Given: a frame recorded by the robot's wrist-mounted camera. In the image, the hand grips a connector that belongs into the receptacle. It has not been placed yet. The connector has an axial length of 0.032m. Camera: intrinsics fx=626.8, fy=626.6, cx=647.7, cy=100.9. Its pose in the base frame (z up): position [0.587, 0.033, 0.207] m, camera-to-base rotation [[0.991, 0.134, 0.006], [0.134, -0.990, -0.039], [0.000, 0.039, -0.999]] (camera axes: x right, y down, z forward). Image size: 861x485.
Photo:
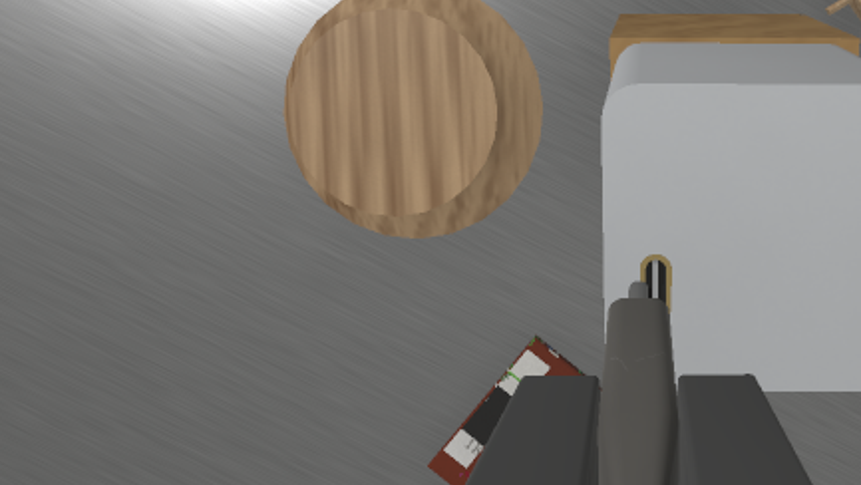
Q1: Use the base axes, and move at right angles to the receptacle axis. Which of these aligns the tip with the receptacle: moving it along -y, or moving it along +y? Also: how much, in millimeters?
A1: 0 mm
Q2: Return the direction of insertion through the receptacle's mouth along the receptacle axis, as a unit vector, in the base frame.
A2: [-0.03, 0.20, -0.98]
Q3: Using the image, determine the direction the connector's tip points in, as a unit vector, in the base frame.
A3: [-0.04, 0.19, -0.98]
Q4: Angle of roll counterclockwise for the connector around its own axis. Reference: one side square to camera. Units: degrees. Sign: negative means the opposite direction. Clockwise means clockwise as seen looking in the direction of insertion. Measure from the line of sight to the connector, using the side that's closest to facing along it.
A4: 0
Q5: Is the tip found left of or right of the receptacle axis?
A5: left
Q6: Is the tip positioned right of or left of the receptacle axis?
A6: left
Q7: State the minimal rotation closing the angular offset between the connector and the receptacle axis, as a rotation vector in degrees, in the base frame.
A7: [0, -1, 0]
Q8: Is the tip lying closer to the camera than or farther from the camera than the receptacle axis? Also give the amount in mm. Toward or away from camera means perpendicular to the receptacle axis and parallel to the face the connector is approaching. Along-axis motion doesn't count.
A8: 0 mm
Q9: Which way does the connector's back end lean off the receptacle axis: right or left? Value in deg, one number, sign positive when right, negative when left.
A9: 1
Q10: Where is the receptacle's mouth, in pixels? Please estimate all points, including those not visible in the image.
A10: (655, 288)
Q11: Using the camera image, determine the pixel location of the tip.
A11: (638, 308)
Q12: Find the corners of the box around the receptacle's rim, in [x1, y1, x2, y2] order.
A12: [645, 259, 665, 315]
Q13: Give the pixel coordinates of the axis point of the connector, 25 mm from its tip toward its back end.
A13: (638, 463)
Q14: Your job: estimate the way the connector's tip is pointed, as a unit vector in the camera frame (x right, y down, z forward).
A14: [-0.02, -0.24, 0.97]
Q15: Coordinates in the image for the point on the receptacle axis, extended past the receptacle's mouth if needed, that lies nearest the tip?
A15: (656, 308)
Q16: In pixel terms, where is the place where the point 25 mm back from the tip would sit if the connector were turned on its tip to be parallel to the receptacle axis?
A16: (634, 464)
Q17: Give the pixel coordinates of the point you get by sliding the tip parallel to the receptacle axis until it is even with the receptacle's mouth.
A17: (639, 288)
